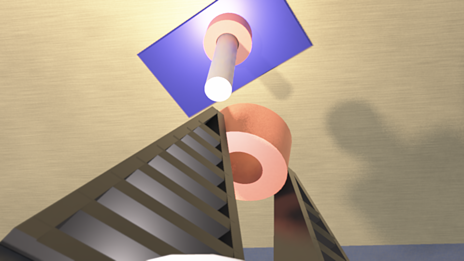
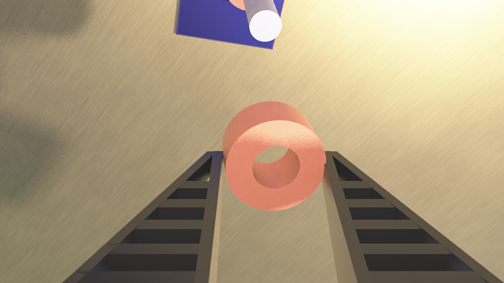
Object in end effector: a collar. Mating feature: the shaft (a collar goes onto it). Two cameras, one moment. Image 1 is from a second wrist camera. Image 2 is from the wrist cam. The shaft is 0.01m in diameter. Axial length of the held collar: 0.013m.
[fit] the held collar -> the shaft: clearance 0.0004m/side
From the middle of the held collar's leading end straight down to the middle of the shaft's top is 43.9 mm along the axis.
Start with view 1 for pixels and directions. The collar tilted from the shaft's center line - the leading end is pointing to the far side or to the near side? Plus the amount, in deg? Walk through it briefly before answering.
If it were straight, the collar would be seen about 33° from end-on
It's seen about 39° from end-on
Its back end leans 39 - 33 = 6° to the far side, so its leading end points to the near side
Answer: 6 deg to the near side
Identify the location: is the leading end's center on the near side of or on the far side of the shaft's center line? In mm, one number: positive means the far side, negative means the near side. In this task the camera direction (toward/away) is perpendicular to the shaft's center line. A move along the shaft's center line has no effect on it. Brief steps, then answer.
View 1: leading end at [249, 137], shaft at [218, 89]
View 2: leading end at [267, 144], shaft at [265, 26]
Let g be the gap along the axis, d the offset away from view 1's camera, and s the offset to the right in view 1
s ≈ 11.9 mm
In view 1 it looks 11.1 mm out along the axis: 0.45 g + 0.89 d - 0.08 s = 11.1
In view 2 it looks 27.4 mm out along the axis: 0.37 g - 0.87 d + 0.32 s = 27.4
Solving: g = 43.7 mm, d = -8.5 mm
Answer: -8.5
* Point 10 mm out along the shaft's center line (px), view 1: [215, 101]
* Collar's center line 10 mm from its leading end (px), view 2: [274, 162]
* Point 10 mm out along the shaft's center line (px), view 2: [269, 38]
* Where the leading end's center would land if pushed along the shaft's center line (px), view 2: [252, 68]
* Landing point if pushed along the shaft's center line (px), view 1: [253, 72]
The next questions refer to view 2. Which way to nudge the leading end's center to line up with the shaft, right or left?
Right
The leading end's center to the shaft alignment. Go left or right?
Right
